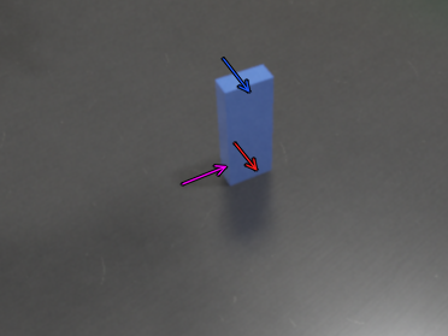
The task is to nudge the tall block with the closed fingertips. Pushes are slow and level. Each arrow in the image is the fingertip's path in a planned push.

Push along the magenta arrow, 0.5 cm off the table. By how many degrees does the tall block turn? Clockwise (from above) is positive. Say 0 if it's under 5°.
8
